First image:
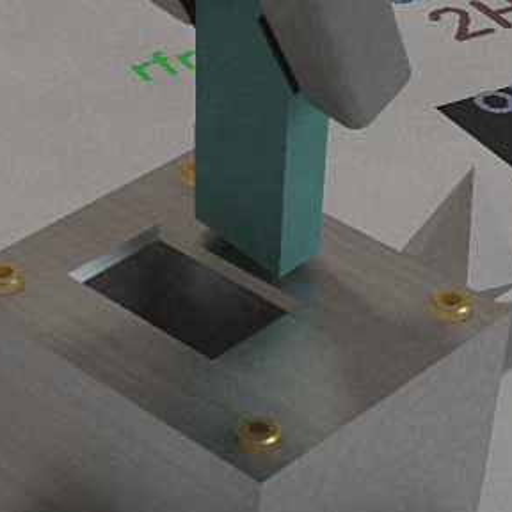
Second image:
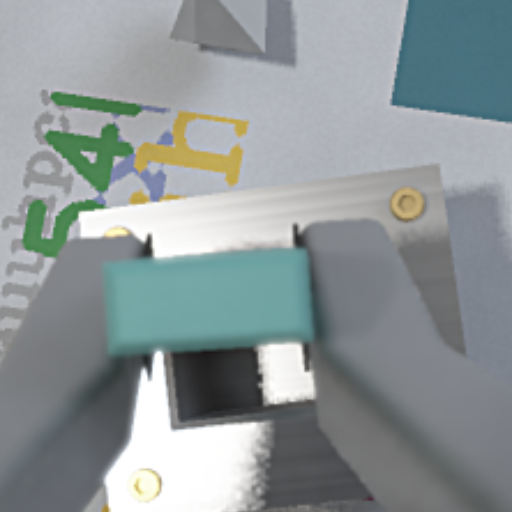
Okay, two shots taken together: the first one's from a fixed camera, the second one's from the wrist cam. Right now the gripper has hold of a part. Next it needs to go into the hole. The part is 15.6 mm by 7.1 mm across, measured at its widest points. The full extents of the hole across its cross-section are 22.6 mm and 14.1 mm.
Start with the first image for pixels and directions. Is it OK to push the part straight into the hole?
No. Tilt the part's back end 9° away from the camera, pivoting on its tip. Turn it 3° counterclockwise, as seen from its back end. Shift the part 8.7 mm left and 10.1 mm towards the camera. Then push it straight in.
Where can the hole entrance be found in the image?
(184, 289)
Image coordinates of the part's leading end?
(256, 240)
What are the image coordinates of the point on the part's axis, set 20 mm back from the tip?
(260, 118)
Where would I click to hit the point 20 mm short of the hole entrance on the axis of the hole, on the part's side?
(189, 151)
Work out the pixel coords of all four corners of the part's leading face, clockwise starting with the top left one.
(204, 223), (233, 204), (308, 257), (279, 276)
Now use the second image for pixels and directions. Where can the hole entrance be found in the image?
(247, 365)
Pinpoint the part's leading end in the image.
(235, 275)
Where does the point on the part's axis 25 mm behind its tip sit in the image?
(229, 281)
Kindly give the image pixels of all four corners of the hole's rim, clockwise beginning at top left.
(166, 327), (318, 308), (330, 404), (177, 423)
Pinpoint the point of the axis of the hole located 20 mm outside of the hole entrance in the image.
(228, 366)
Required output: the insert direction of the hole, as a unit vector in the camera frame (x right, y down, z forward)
[0.08, 0.09, 0.99]
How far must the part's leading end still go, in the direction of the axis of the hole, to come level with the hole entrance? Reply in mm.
1.1 mm
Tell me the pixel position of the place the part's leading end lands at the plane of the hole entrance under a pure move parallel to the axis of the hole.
(236, 275)
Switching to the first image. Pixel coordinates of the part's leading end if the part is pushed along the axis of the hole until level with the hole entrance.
(255, 247)
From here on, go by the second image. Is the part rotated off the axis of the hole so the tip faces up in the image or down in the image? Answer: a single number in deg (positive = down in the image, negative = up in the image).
-7
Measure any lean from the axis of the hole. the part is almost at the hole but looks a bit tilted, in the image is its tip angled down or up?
its tip is angled up.
